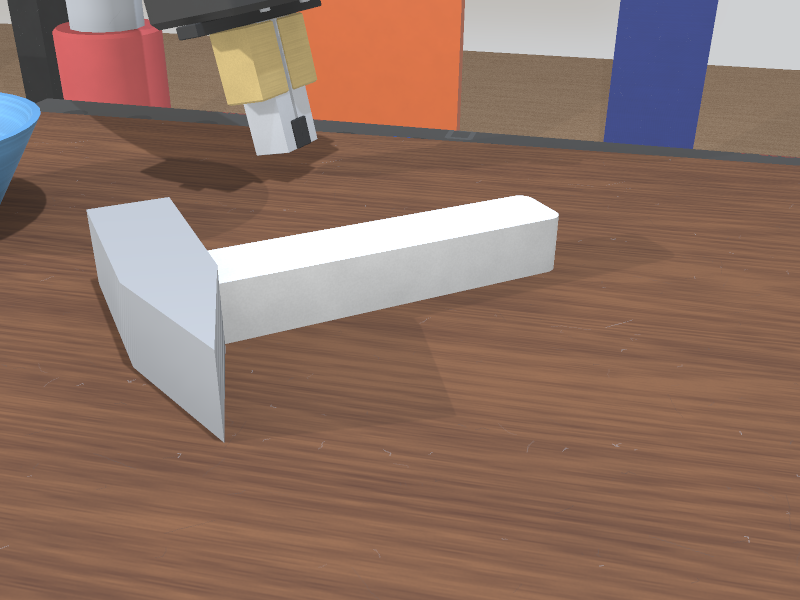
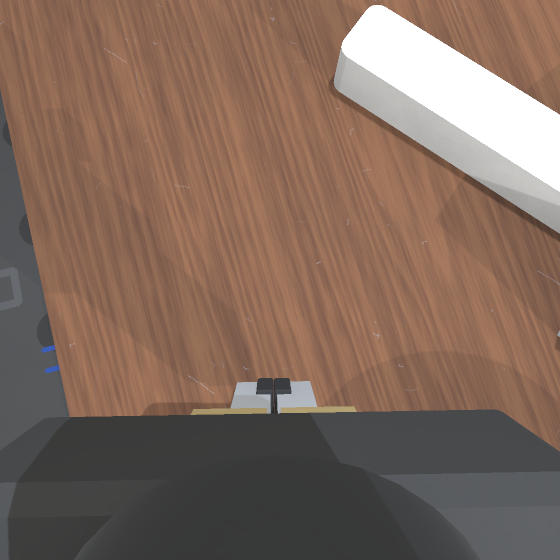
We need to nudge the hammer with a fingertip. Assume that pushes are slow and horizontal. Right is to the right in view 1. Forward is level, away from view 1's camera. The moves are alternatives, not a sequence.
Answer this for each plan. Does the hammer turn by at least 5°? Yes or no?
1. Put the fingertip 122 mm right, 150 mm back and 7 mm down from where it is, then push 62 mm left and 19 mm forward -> Yes
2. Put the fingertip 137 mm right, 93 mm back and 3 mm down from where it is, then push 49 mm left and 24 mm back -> No
